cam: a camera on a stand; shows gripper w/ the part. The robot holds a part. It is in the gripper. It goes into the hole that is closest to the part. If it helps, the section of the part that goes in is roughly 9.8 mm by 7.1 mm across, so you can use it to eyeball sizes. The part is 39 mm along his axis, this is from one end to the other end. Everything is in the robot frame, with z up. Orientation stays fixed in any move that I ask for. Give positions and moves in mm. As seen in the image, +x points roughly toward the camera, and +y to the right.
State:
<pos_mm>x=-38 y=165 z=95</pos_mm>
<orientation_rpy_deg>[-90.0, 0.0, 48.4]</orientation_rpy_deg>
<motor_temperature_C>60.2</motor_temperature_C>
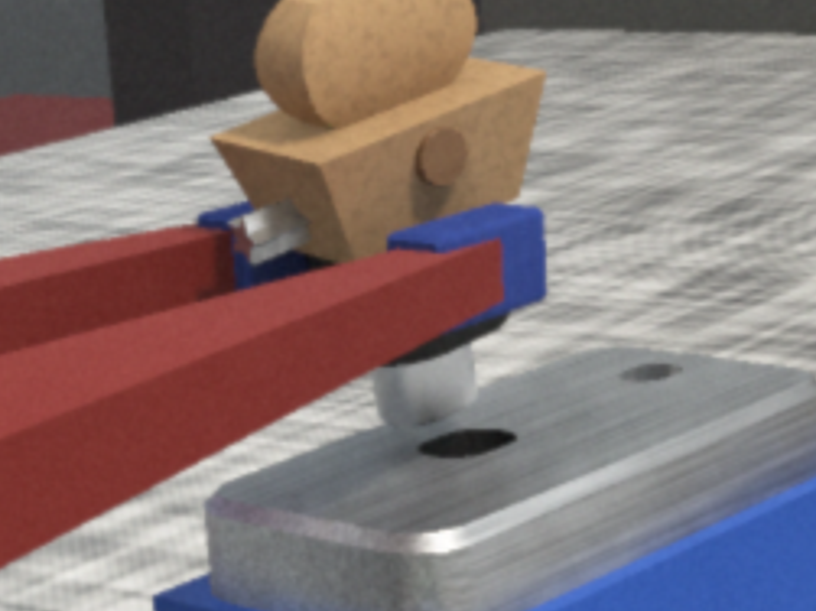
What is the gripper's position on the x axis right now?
-38
